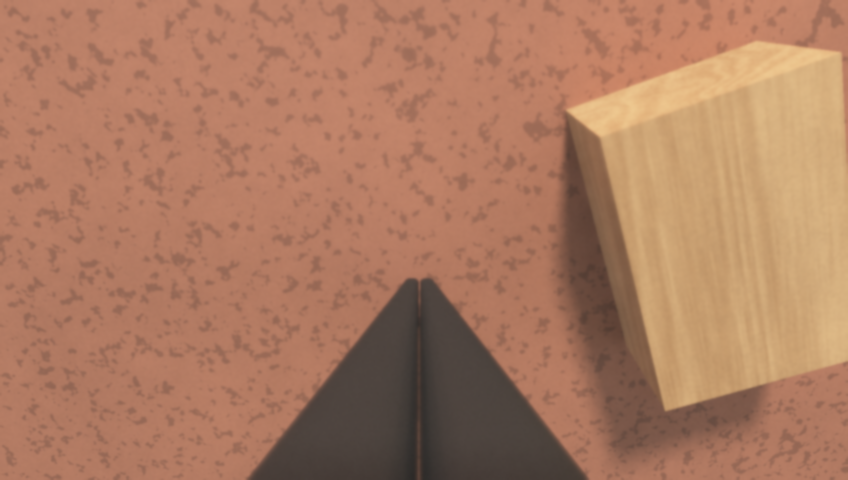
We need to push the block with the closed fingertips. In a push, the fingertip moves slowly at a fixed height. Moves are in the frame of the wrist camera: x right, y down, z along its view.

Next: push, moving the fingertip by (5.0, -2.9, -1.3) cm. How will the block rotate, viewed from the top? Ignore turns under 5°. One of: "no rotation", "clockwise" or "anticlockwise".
clockwise
